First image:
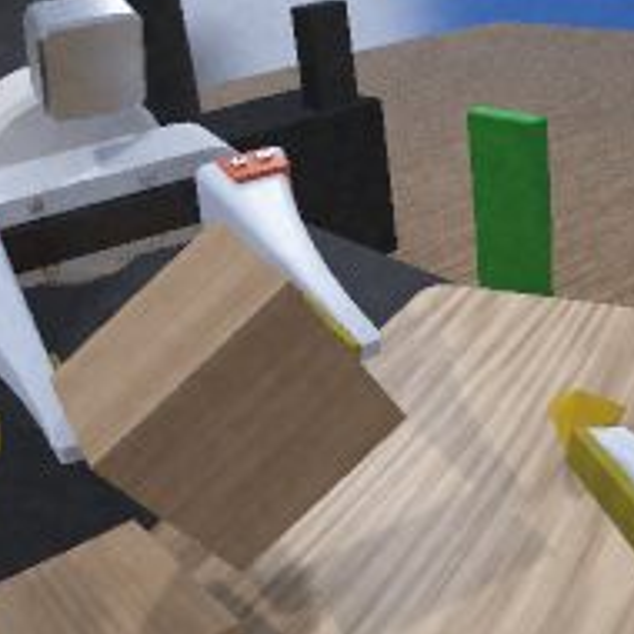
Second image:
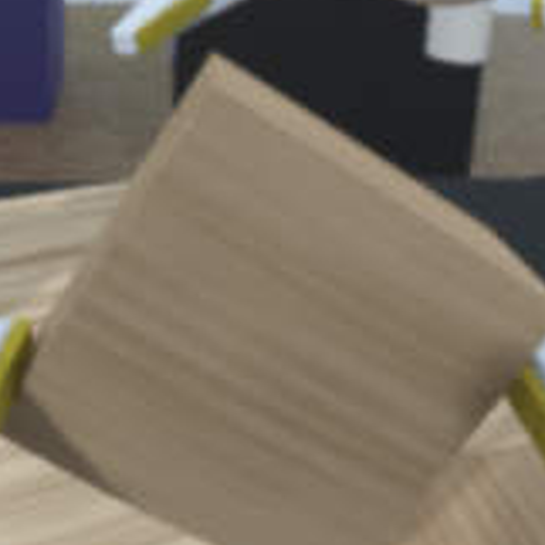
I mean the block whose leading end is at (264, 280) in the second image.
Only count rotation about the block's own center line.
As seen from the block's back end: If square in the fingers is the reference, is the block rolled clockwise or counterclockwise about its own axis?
Clockwise
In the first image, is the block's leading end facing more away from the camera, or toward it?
Toward
